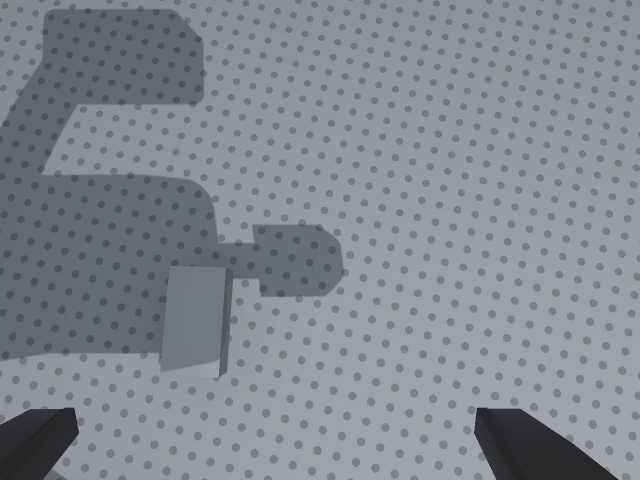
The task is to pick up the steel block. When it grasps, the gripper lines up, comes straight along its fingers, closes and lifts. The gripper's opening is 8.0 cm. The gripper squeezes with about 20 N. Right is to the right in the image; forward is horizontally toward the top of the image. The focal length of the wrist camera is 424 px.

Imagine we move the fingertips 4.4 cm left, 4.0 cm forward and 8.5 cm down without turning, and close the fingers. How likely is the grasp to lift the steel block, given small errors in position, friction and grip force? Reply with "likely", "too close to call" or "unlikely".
too close to call

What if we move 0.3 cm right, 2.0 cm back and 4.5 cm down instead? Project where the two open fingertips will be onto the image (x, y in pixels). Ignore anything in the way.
(169, 453) and (437, 453)

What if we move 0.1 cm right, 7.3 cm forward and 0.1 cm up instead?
(107, 80) and (459, 77)

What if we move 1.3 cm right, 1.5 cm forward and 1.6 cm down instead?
(174, 338) and (502, 337)

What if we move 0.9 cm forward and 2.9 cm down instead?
(141, 358) and (435, 358)

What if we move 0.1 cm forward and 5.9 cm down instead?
(176, 370) and (412, 370)
